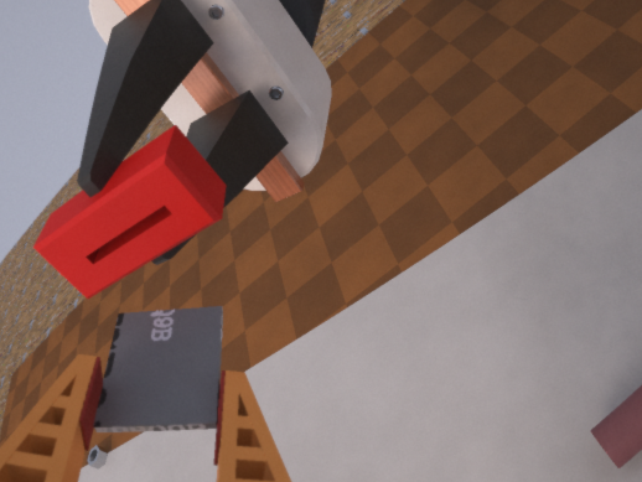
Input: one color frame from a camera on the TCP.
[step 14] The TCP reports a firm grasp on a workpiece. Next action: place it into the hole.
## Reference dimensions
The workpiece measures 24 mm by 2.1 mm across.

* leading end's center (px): (170, 312)
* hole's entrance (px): (126, 236)
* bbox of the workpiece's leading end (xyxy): [118, 305, 223, 319]
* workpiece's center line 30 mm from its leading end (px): (155, 420)
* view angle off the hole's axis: 37°
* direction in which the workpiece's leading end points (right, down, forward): [-0.02, -0.63, 0.77]
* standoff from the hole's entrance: 9 mm
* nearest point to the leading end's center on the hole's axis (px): (118, 260)
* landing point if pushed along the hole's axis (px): (175, 287)
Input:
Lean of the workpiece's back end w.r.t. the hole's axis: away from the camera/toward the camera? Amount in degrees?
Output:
away, 1°
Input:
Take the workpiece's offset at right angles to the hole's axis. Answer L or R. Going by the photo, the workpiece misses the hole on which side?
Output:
R
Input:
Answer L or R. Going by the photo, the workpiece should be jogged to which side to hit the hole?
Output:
L
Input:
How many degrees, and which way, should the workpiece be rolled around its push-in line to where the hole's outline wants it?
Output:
29° counterclockwise.
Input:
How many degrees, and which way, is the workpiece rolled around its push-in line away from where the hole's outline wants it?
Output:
29° clockwise.
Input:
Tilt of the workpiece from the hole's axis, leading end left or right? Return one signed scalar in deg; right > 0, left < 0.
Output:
-2
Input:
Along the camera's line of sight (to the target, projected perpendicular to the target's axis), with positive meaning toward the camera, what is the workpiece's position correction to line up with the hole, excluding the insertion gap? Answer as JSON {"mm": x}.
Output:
{"mm": 11}
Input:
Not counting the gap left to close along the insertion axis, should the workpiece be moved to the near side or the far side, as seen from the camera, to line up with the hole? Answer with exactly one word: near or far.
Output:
near
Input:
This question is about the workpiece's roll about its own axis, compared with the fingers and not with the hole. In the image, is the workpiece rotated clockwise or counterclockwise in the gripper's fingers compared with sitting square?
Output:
counterclockwise
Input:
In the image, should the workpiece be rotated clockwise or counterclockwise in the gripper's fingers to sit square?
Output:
clockwise
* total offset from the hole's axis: 18 mm
